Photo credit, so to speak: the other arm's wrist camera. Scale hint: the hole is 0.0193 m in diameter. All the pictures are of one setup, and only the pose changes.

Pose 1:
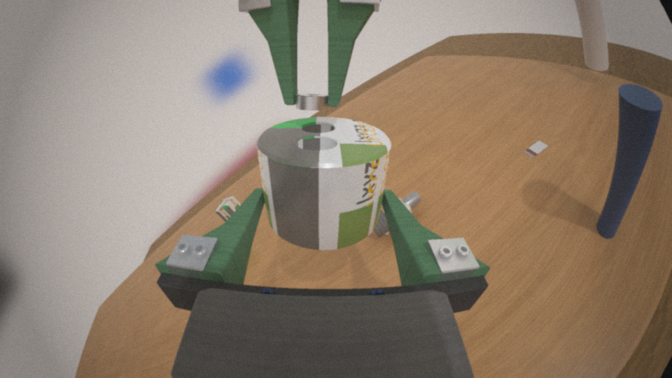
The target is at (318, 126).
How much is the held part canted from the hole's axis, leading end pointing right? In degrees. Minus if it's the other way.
-1.9
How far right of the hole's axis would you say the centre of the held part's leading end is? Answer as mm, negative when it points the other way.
-3.1
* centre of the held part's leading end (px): (312, 108)
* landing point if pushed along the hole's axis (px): (312, 126)
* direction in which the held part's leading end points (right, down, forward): [-0.05, 0.89, 0.46]
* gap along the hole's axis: 10.8 mm

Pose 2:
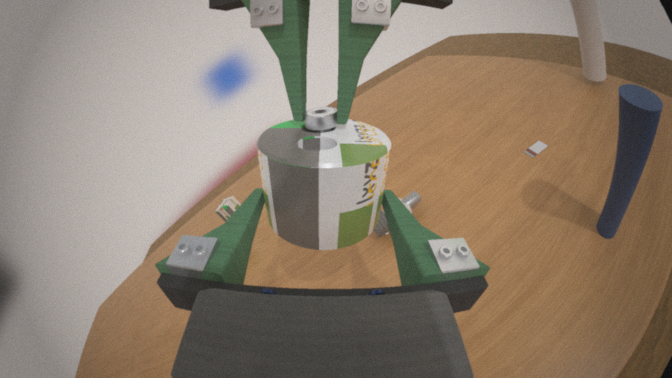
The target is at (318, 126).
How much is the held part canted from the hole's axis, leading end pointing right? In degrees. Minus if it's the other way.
6.6
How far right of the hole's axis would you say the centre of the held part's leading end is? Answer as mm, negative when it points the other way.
2.2
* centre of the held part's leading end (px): (322, 124)
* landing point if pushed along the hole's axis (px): (321, 126)
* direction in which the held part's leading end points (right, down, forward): [0.09, 0.81, 0.58]
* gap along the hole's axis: 1.3 mm

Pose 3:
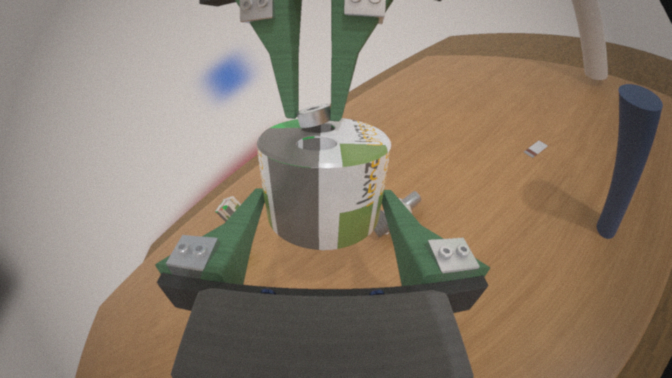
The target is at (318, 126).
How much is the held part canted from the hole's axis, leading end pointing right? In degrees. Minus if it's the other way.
15.1
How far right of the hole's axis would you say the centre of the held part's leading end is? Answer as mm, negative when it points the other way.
-0.8
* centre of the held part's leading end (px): (316, 121)
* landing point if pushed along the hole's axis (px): (316, 128)
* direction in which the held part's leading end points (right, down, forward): [0.24, 0.84, 0.48]
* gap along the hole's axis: 4.3 mm

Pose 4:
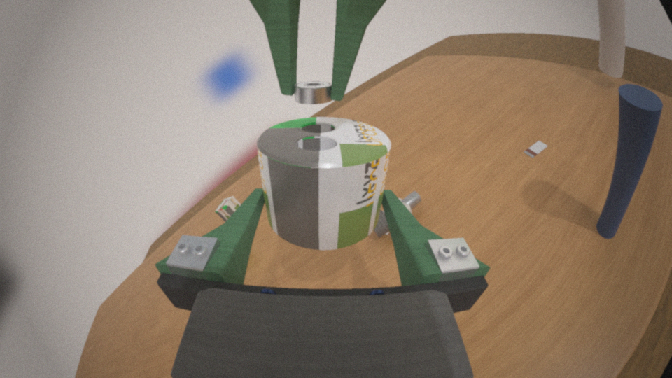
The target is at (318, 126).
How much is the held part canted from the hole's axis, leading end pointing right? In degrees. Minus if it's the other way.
1.3
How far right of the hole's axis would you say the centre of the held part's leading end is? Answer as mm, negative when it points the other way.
-2.4
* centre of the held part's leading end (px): (313, 99)
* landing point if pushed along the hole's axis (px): (313, 134)
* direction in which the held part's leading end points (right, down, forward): [0.00, 0.81, 0.59]
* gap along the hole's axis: 18.6 mm

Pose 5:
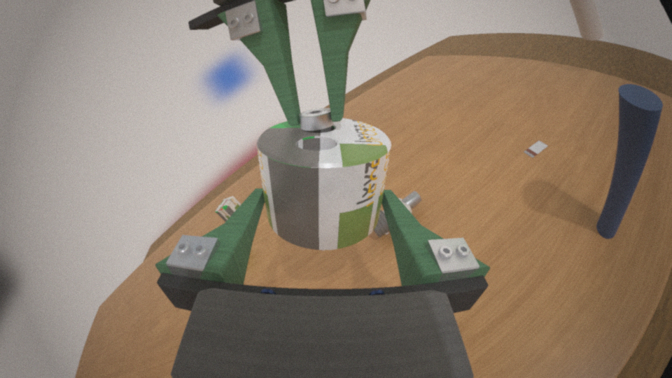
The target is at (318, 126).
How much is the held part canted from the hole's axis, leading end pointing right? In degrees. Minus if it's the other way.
9.1
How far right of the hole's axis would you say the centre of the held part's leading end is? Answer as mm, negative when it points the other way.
-0.3
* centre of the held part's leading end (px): (317, 125)
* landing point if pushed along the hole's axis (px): (317, 127)
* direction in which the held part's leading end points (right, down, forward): [0.14, 0.84, 0.52]
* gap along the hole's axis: 1.7 mm

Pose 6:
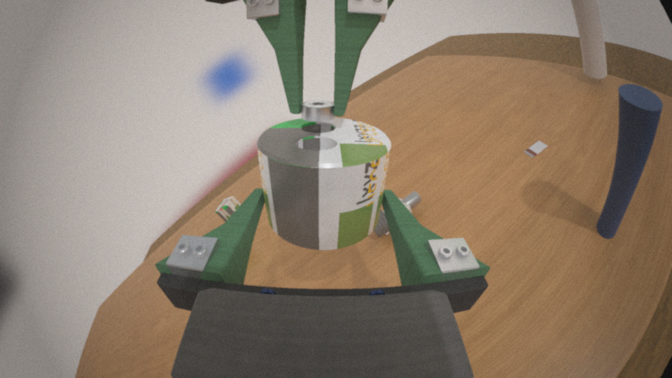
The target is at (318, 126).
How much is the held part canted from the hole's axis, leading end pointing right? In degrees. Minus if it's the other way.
0.0
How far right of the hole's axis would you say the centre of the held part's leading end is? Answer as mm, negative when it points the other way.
0.0
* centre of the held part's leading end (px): (318, 116)
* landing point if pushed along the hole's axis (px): (318, 126)
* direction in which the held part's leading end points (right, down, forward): [-0.02, 0.84, 0.55]
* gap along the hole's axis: 6.0 mm

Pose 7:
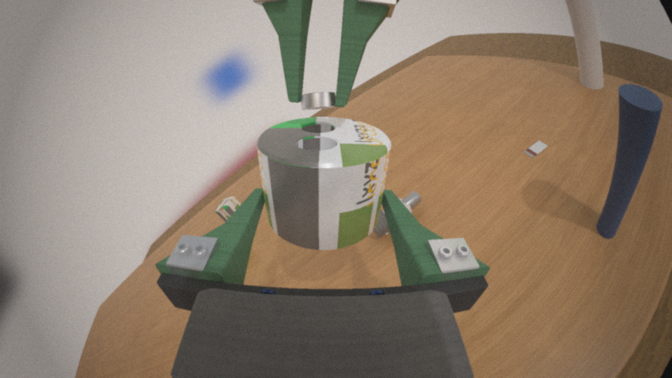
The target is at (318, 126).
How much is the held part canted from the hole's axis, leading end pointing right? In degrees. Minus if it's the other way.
5.9
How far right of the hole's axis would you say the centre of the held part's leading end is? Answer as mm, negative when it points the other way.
0.5
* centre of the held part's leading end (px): (319, 108)
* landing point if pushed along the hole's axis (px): (318, 128)
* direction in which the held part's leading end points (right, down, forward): [0.09, 0.95, 0.29]
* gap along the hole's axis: 12.0 mm

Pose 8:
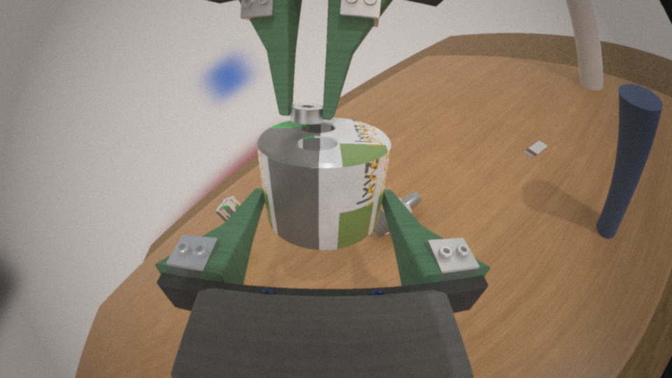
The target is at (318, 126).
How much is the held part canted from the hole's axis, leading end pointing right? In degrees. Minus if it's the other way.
-3.0
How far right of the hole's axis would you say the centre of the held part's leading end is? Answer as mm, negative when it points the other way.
-6.2
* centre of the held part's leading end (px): (307, 119)
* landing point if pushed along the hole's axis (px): (307, 127)
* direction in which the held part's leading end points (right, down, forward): [-0.07, 0.85, 0.52]
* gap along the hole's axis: 4.7 mm
